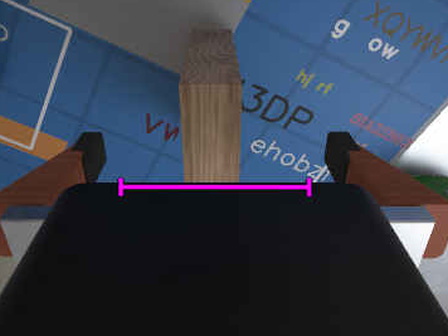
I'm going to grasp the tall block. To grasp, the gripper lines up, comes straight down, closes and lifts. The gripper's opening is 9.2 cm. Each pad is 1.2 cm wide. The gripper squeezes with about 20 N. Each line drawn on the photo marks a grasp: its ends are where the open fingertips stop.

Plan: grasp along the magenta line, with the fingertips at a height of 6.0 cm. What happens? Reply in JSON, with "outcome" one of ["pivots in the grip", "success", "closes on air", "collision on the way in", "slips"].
{"outcome": "success"}
